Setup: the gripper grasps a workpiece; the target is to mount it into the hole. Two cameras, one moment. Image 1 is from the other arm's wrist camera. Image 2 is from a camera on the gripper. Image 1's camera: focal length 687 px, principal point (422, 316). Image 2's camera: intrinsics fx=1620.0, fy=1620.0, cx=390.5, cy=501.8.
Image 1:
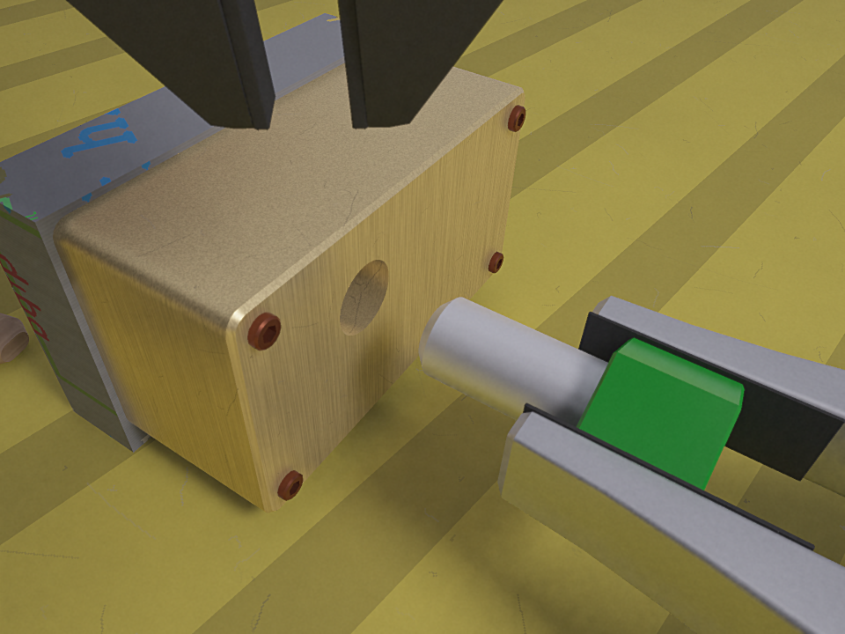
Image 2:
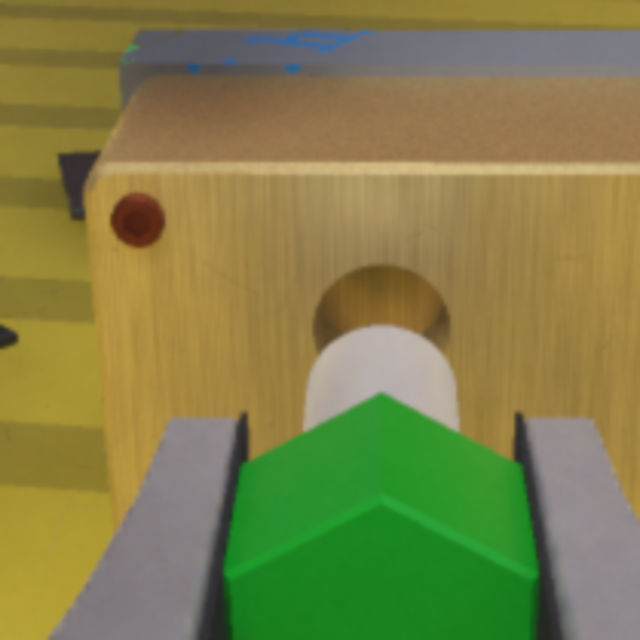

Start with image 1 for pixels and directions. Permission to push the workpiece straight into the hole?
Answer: Yes. It's lined up and straight, so push it straight in.
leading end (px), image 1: (435, 331)
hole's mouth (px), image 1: (365, 298)
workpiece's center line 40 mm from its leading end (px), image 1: (667, 442)
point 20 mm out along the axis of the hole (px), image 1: (463, 345)
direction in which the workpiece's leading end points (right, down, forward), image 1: [-0.84, -0.40, 0.37]
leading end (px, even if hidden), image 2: (381, 387)
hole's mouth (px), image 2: (381, 330)
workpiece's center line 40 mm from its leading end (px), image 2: (381, 606)
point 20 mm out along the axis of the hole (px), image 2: (381, 411)
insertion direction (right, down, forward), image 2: [0.00, -0.47, 0.88]
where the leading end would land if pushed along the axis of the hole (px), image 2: (381, 330)
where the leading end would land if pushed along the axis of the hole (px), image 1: (365, 298)
